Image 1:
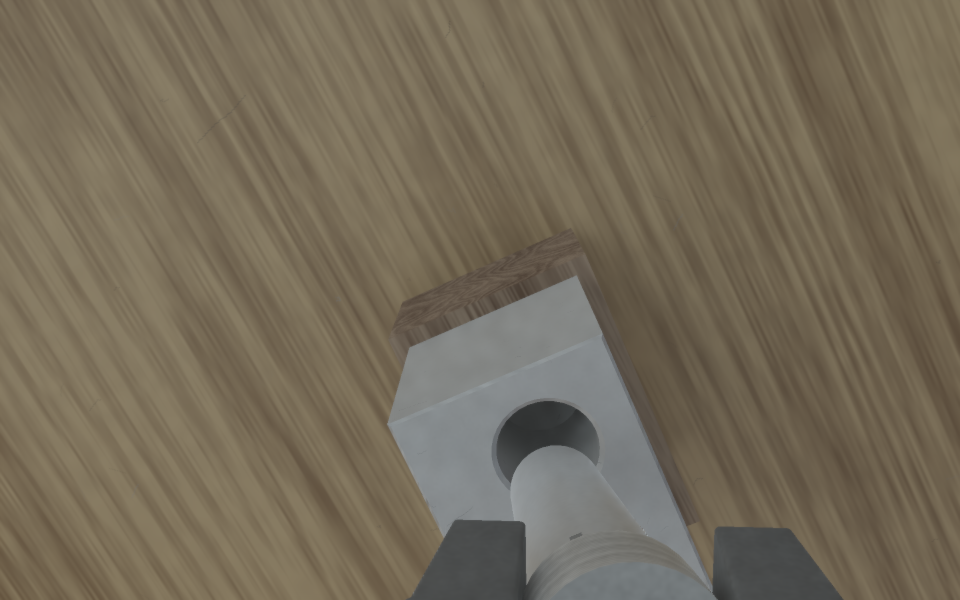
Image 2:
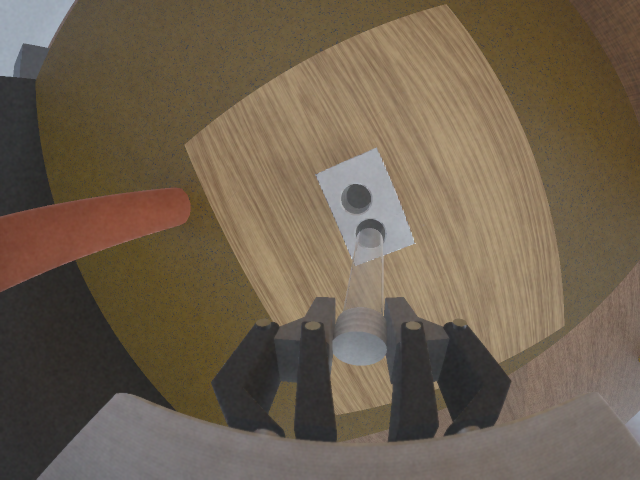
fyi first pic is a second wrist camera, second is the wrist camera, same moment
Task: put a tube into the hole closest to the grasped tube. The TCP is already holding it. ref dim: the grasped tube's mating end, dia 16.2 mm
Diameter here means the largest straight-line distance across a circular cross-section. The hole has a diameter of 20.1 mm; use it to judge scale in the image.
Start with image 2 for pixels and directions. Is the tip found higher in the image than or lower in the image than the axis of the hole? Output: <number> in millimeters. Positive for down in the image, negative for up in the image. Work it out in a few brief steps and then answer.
Tip at (369, 239), hole at (370, 233)
Gap along the axis ≈ 17.0 mm
Pushed straight in, it lands at (370, 233)
Its miss has a component of 0.3 px up in the image
Scale that way ≈ 1.46 px/mm
Offset = 0.3 / 1.46 = 0.2 mm
Answer: -0.2

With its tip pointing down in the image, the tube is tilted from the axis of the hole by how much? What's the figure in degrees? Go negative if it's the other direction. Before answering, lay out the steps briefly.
Tip at (369, 239)
50 mm back along its center line: (365, 291)
If it were straight, that would be at (367, 266)
The difference has a component of 26.4 px down in the image
At about 2.15 px/mm, that's 26.4 / 2.15 = 12.3 mm
Its rear end leans asin(12.3 / 50) = 14° that way, so its tip points up in the image
Answer: -14
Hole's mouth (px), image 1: (548, 451)
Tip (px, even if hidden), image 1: (556, 490)
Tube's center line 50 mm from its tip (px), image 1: (589, 569)
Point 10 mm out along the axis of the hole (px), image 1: (551, 473)
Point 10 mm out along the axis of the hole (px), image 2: (370, 237)
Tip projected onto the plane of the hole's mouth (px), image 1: (549, 452)

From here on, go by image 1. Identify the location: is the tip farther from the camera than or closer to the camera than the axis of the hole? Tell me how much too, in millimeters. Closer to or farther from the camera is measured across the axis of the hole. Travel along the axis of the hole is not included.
Farther, 0.2 mm
